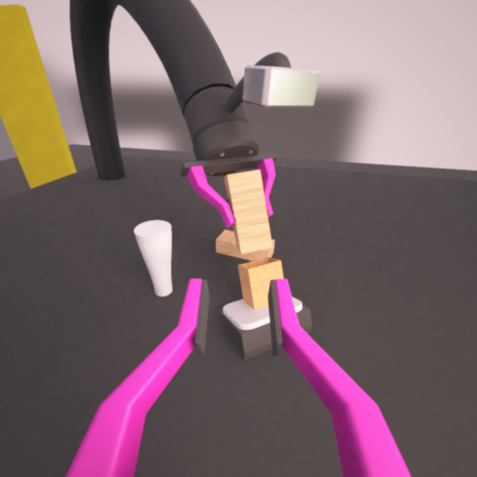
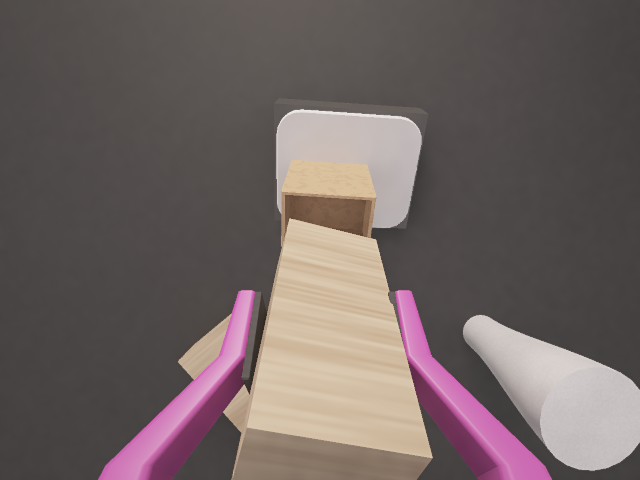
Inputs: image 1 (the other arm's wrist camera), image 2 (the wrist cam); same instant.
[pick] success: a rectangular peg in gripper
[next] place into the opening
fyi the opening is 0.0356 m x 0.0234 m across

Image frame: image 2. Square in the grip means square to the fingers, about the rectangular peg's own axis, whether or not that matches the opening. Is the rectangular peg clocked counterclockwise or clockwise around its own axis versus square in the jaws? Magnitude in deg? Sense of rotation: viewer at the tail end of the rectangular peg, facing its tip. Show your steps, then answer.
Across its tip, its midline runs from (283, 242) to (366, 262)
Square in the fingers, that would run from (282, 252) to (369, 252)
So it's rolled about 16° clockwise
Final answer: Clockwise, 16 degrees
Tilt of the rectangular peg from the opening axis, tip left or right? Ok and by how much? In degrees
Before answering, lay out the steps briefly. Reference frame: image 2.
Tip at (325, 252)
50 mm back along its center line: (325, 350)
If it were straight, that would be at (322, 350)
The difference has a component of 3.2 px right
At about 3.72 px/mm, that's 3.2 / 3.72 = 0.9 mm
Its tail end leans asin(0.9 / 50) = 1° that way, so its tip points left
Final answer: Left, 1 degree
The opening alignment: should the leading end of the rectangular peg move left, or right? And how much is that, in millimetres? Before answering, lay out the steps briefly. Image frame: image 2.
Tip at (325, 252), opening at (326, 223)
Gap along the axis ≈ 14.6 mm
Pushed straight in, it lands at (326, 235)
Its miss has a component of 0.3 px left
Scale that way ≈ 2.34 px/mm
Offset = 0.3 / 2.34 = 0.1 mm
Final answer: Right, 0.1 mm
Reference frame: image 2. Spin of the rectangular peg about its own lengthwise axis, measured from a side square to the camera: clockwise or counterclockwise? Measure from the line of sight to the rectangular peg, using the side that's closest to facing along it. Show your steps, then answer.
Across its tip, its midline runs from (283, 242) to (366, 262)
Square to the camera, that would run from (282, 253) to (369, 252)
So it's rolled about 16° clockwise
Final answer: Clockwise
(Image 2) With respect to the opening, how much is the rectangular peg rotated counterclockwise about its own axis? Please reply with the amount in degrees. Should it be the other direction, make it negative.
-12
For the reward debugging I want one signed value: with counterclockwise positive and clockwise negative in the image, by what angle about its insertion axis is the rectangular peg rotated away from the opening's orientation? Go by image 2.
-12°
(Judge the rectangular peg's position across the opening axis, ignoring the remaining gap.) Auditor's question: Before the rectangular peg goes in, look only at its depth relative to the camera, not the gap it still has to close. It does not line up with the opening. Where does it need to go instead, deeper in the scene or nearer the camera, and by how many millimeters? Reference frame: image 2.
Nearer the camera, 5.8 mm
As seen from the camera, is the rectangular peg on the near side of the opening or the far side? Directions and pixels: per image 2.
far
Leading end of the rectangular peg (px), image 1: (254, 249)
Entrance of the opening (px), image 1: (258, 262)
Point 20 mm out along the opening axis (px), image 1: (256, 244)
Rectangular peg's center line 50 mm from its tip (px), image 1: (246, 203)
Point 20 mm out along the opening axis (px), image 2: (326, 247)
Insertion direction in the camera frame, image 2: [0.02, -0.48, 0.88]
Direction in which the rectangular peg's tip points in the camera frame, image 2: [0.00, -0.48, 0.88]
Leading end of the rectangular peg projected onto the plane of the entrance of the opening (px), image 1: (256, 261)
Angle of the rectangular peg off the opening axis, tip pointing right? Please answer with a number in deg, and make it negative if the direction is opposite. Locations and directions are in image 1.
1
